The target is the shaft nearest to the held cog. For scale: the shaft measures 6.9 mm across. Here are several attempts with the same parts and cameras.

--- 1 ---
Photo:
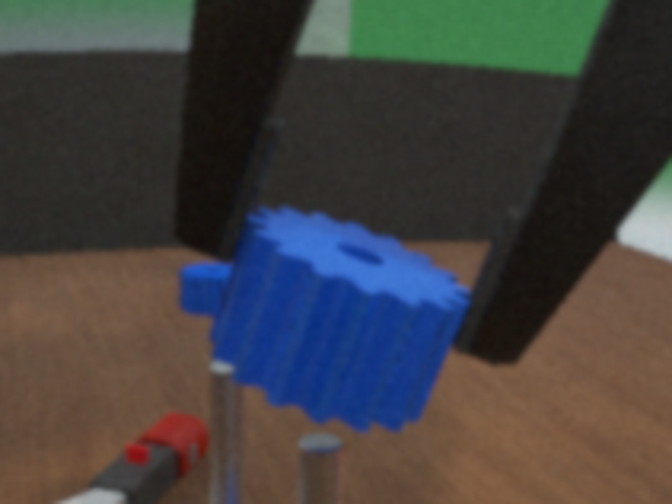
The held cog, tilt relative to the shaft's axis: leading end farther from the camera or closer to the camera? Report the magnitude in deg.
4° farther
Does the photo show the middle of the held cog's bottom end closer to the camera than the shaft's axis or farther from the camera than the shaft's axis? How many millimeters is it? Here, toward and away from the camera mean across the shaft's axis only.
2.6 mm farther
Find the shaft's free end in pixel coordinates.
(321, 441)
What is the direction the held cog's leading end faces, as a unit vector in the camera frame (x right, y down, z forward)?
[-0.36, 0.86, 0.37]
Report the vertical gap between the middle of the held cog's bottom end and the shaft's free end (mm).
10.2

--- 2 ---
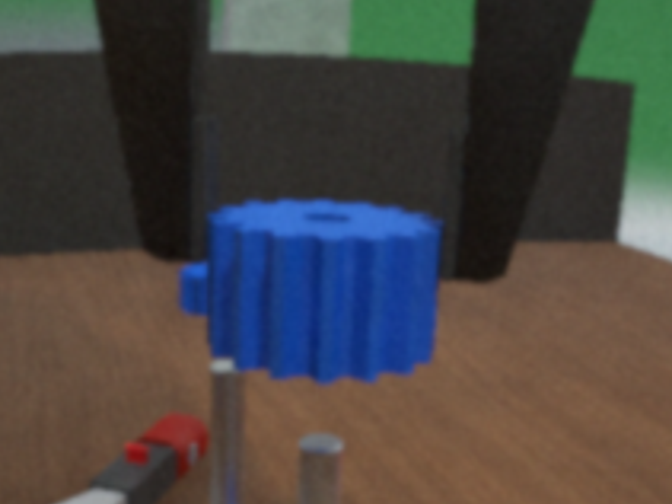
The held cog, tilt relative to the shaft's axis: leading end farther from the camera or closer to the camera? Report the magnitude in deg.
0°
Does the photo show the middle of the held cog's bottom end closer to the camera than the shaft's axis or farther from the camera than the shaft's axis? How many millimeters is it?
3.8 mm farther
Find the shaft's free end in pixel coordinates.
(321, 441)
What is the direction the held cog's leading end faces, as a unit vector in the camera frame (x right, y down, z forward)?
[-0.06, 0.94, 0.34]
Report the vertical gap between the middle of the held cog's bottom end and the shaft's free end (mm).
13.9

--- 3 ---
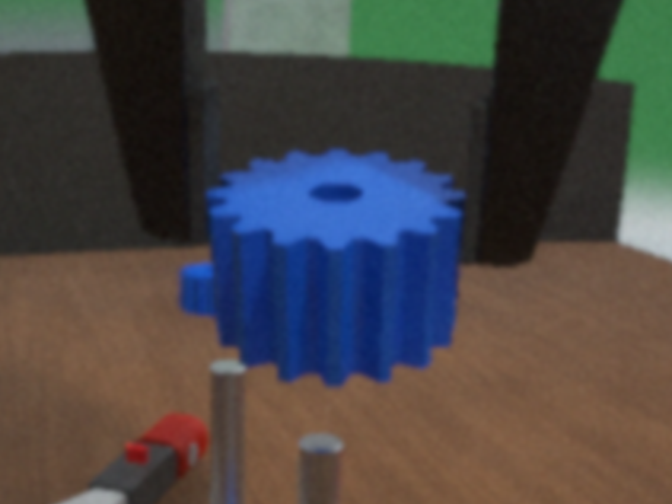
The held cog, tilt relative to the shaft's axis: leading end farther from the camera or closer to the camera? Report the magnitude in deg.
14° farther
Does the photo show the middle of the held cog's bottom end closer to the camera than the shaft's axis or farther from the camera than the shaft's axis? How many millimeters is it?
2.8 mm closer
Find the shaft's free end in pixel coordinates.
(321, 441)
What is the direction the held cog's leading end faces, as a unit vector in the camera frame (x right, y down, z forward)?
[-0.04, 0.82, 0.57]
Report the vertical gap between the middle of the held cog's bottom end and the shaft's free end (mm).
19.9

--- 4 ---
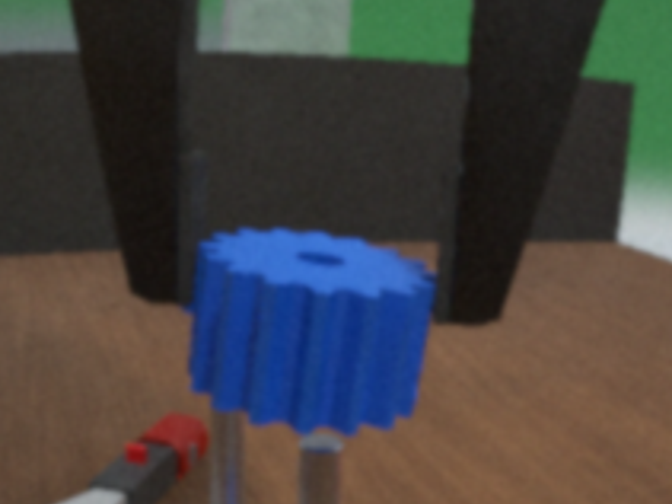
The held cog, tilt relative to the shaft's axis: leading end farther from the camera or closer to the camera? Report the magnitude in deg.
2° farther
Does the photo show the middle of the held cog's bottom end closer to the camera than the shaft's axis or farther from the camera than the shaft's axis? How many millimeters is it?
0.3 mm closer
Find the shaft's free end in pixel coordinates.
(321, 441)
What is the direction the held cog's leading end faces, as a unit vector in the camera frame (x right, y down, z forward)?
[-0.16, 0.92, 0.36]
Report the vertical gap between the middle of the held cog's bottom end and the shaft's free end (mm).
8.9

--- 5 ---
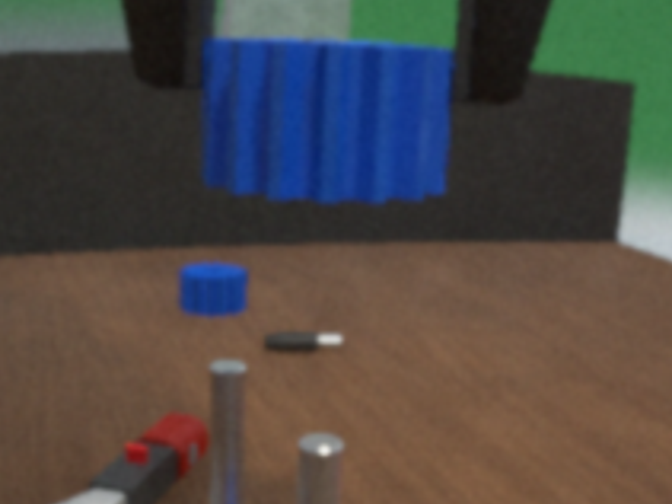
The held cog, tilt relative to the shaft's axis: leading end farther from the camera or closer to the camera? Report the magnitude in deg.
2° farther
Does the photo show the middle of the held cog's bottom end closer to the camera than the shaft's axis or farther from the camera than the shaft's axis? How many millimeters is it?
0.3 mm farther
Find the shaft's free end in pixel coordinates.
(321, 441)
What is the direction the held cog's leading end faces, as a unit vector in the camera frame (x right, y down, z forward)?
[-0.06, 0.92, 0.38]
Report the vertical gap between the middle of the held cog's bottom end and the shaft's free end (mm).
39.5
